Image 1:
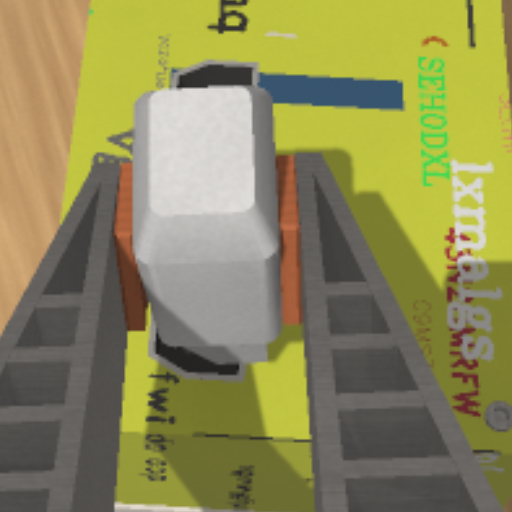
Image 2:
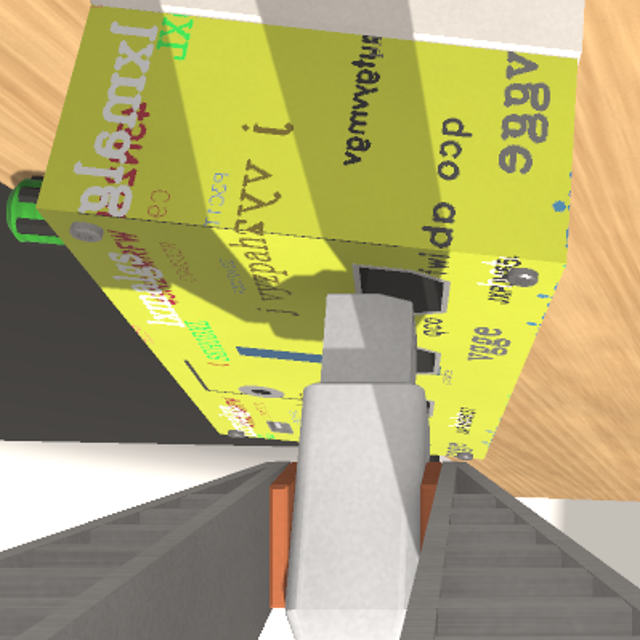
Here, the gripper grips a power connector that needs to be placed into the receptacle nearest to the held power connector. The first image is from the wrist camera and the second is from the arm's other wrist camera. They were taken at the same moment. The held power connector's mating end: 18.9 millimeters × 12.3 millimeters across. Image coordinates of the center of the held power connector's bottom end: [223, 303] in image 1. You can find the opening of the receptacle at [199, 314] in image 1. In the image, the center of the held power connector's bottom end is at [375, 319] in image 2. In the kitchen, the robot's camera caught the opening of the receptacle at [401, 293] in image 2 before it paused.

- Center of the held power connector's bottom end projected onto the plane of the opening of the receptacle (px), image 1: [223, 317]
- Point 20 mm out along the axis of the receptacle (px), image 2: [386, 418]
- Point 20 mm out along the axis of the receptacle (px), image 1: [201, 251]
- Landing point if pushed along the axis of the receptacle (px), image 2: [378, 290]
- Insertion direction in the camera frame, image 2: [0.08, -0.92, 0.37]
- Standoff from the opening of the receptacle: 4.8 mm

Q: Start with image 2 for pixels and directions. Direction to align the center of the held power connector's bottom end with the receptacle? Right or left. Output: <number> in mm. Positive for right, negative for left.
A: +3.6

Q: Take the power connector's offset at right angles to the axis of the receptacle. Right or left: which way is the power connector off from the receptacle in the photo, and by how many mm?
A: Left, 3.6 mm

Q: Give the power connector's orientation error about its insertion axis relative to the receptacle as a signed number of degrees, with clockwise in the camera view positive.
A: -4°

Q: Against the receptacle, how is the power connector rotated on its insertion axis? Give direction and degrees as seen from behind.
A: Anticlockwise 4°
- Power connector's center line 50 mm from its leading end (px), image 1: [201, 151]

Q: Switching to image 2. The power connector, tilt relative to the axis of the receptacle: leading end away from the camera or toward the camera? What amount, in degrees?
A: Away, 7°

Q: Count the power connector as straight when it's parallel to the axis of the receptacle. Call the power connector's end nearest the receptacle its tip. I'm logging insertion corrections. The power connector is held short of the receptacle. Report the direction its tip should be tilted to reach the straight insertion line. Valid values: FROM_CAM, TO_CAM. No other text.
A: TO_CAM

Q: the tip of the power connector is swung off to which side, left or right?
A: left
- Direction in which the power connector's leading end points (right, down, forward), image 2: [0.00, -0.88, 0.47]
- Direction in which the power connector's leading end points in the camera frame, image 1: [0.05, 0.43, 0.90]
